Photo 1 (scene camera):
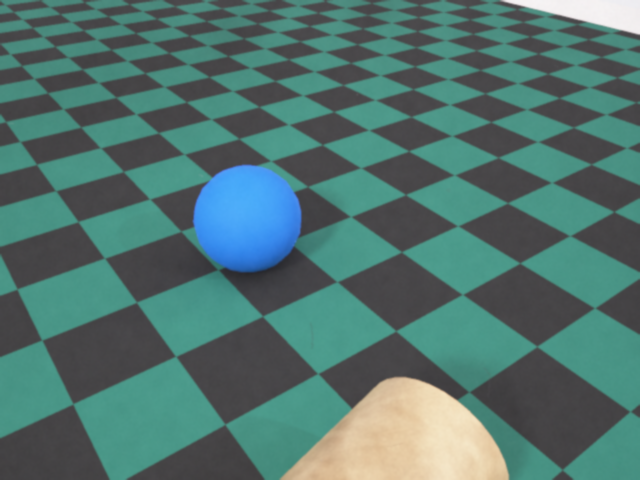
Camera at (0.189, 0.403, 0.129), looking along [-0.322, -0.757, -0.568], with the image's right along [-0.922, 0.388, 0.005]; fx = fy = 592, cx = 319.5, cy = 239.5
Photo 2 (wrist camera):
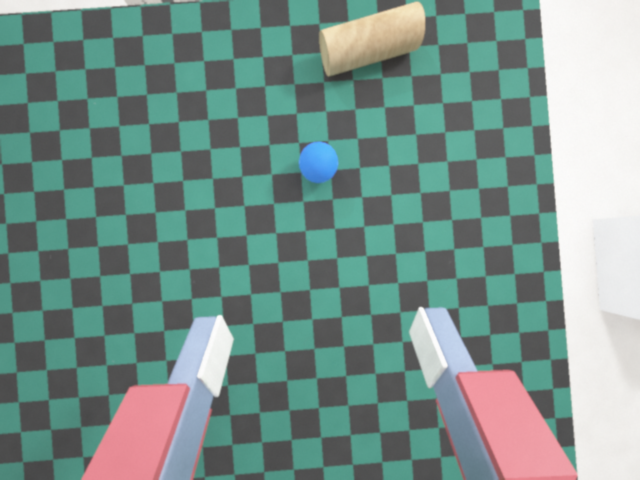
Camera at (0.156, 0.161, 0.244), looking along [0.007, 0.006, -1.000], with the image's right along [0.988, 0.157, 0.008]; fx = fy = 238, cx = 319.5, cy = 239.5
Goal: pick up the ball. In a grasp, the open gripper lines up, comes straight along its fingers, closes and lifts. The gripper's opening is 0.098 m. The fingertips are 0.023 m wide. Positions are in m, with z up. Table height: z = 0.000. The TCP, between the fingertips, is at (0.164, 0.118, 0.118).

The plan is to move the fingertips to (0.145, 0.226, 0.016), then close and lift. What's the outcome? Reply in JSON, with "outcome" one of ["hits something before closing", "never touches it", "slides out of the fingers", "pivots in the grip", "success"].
{"outcome": "success"}

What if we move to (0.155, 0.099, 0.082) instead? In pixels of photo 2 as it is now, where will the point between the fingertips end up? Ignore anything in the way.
(302, 331)

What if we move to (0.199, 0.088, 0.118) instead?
(377, 390)

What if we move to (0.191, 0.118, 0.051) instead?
(352, 300)

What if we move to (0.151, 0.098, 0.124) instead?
(290, 364)

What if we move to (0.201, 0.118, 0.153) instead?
(416, 369)

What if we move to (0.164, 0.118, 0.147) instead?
(322, 348)

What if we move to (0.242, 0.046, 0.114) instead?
(440, 474)

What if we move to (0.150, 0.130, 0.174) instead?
(284, 341)
